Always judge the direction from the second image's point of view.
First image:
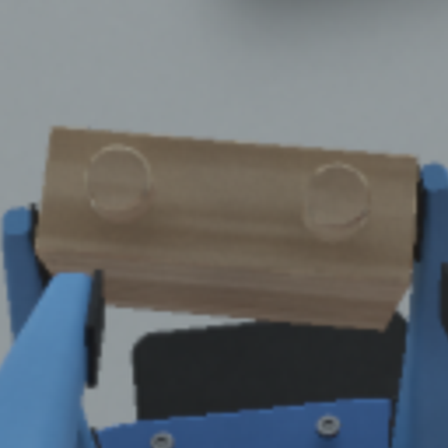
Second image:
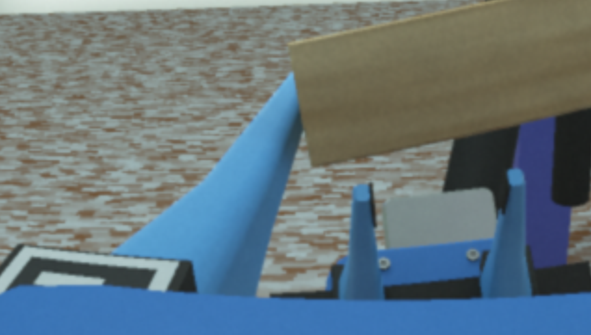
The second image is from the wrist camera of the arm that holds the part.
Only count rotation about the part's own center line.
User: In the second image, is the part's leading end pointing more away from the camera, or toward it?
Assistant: away
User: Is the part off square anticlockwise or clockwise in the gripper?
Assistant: anticlockwise
